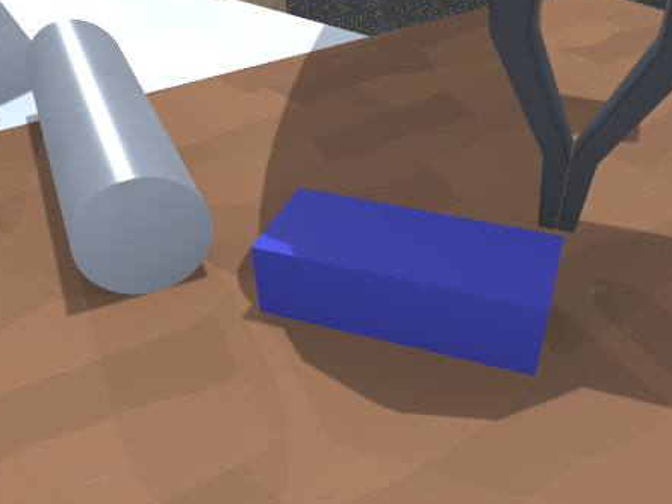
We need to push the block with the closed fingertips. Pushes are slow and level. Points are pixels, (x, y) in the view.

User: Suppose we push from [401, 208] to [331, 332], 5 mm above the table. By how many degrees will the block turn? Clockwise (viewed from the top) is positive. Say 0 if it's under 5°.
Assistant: -51
